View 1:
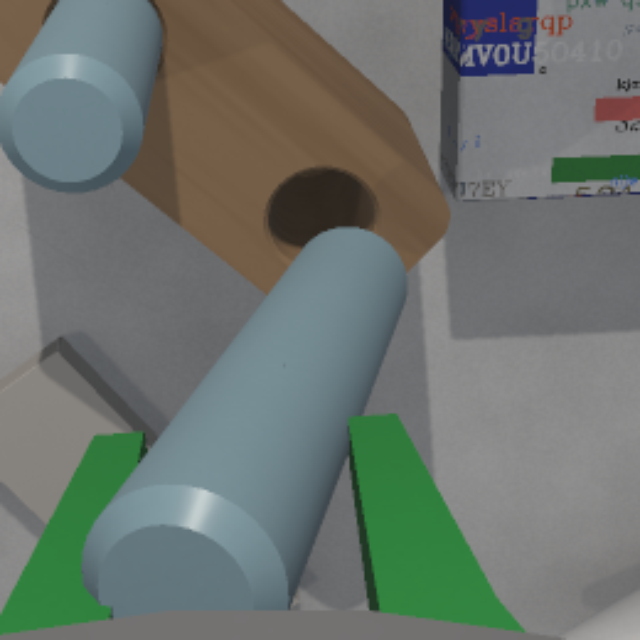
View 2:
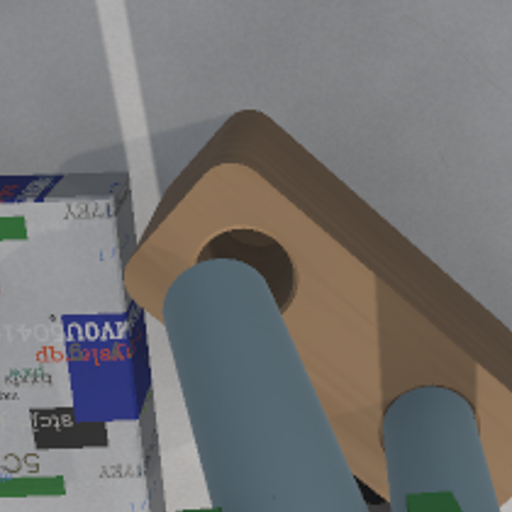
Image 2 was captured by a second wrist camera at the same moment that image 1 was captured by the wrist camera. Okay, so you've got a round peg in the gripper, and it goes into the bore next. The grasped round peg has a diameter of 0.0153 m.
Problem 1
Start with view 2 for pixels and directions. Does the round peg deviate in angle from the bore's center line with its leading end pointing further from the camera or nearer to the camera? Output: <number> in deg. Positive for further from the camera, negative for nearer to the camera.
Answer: -4.7

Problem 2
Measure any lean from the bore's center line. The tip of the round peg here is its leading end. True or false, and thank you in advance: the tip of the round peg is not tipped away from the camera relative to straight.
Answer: True

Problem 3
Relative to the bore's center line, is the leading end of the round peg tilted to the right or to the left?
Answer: Left
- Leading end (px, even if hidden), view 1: (352, 279)
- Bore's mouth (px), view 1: (322, 221)
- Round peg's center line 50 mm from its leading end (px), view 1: (266, 433)
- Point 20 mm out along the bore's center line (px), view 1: (334, 281)
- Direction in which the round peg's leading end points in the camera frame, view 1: [0.21, -0.24, 0.95]
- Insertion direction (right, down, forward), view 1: [-0.04, -0.39, 0.92]
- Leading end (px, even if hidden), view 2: (215, 300)
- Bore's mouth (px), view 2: (243, 277)
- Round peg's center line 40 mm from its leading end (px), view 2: (277, 477)
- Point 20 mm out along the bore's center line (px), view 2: (233, 327)
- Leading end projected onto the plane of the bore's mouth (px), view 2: (224, 265)
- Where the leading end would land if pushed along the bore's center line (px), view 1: (341, 234)

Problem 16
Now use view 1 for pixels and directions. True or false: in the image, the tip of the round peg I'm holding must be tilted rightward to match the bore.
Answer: False

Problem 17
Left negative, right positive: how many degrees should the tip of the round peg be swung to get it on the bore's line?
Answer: -12.6°
